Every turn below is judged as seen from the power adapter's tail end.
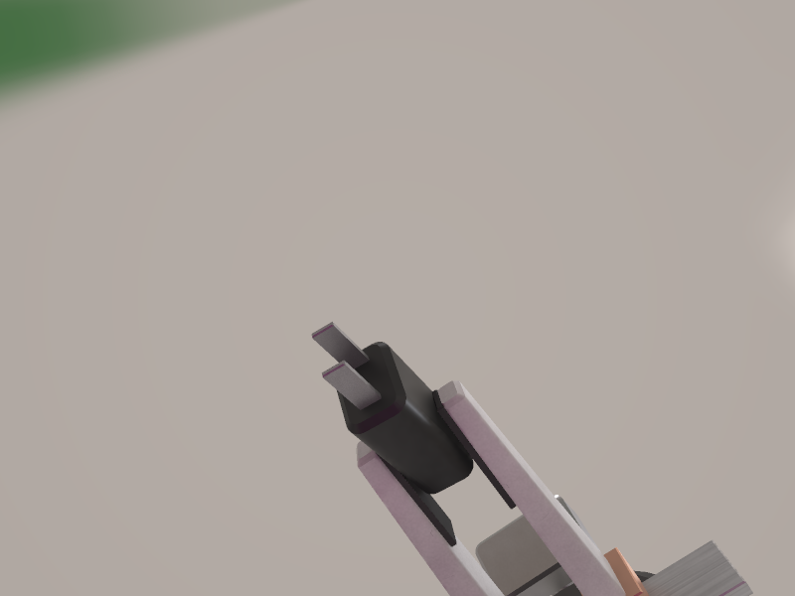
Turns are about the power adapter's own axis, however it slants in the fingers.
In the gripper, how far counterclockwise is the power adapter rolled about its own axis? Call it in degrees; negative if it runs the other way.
6
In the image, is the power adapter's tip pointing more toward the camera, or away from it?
toward
